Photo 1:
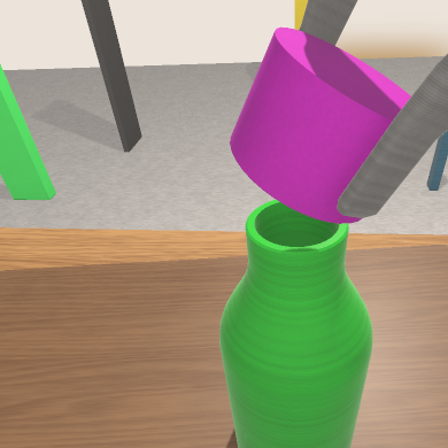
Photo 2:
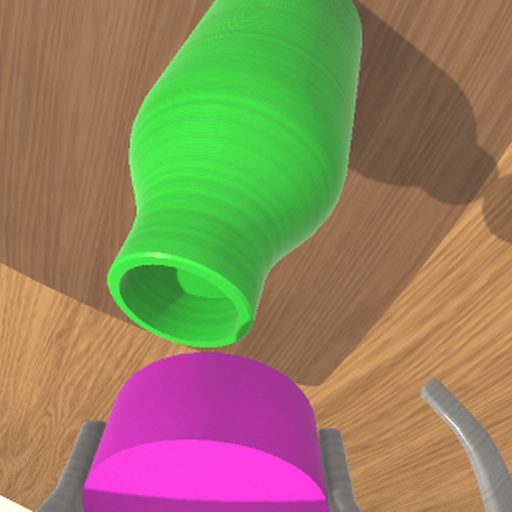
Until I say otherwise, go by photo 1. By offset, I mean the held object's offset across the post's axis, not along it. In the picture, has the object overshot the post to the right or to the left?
It has overshot to the right.

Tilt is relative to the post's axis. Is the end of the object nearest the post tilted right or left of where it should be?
left

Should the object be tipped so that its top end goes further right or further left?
left

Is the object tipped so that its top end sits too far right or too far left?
right

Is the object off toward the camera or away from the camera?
toward the camera
